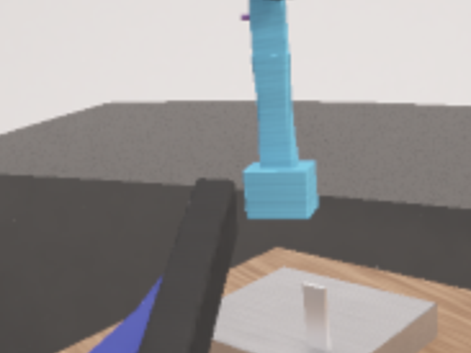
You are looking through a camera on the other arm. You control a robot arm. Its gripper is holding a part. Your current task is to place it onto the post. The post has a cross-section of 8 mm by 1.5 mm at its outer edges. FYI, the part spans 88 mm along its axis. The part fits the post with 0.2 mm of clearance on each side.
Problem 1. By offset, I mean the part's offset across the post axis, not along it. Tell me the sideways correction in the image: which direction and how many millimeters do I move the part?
Right, 8 mm

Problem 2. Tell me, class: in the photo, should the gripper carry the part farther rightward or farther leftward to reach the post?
It should carry it farther rightward.

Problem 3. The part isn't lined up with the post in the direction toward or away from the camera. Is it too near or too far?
Too far
